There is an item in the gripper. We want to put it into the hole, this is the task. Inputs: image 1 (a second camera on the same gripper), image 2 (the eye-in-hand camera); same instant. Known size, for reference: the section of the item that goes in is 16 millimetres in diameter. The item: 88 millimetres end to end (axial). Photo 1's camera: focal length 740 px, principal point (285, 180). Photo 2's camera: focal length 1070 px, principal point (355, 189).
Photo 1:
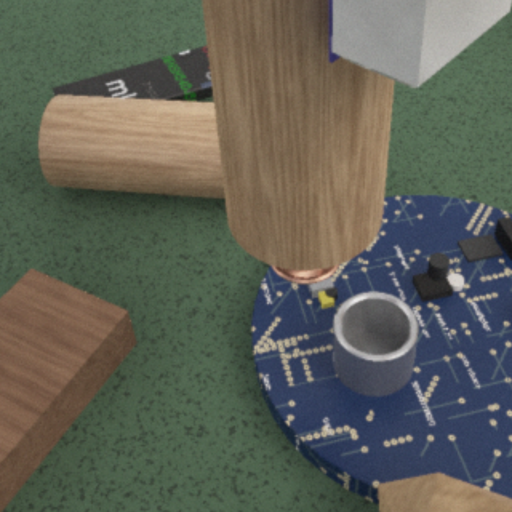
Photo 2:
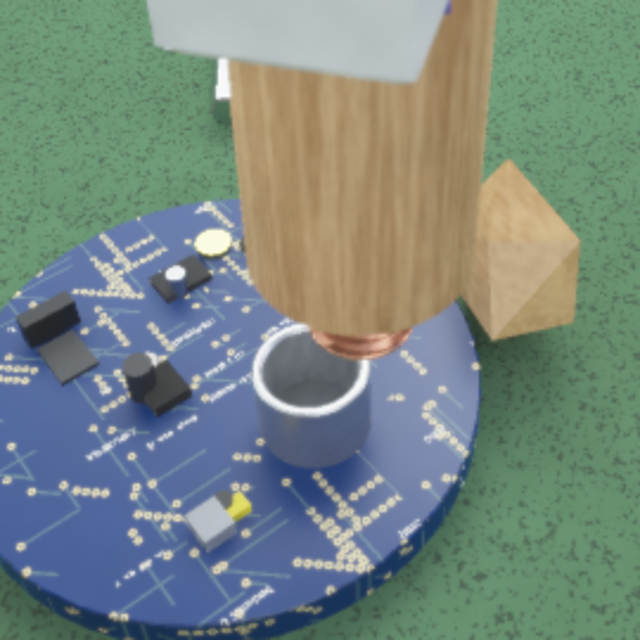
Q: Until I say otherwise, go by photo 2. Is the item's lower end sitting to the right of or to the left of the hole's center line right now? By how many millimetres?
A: 8.4 mm right
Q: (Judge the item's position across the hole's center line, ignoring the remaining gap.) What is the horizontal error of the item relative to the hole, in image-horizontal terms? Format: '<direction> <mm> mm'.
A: right 8.4 mm
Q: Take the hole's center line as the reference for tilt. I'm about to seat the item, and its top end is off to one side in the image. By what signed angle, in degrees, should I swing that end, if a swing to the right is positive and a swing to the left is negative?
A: -2°
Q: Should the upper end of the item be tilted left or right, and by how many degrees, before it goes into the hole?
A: Left, 2 degrees
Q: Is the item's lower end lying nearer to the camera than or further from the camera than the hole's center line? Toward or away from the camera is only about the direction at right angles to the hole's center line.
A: Nearer
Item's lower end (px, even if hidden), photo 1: (305, 257)
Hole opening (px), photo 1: (375, 323)
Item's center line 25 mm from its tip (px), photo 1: (304, 171)
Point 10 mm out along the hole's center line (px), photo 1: (378, 297)
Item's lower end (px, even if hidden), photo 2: (360, 321)
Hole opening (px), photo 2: (310, 366)
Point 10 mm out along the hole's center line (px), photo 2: (306, 328)
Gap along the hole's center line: 27.5 mm
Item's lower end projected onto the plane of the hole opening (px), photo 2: (365, 432)
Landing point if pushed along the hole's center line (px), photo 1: (307, 334)
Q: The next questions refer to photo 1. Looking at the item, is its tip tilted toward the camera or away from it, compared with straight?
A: away
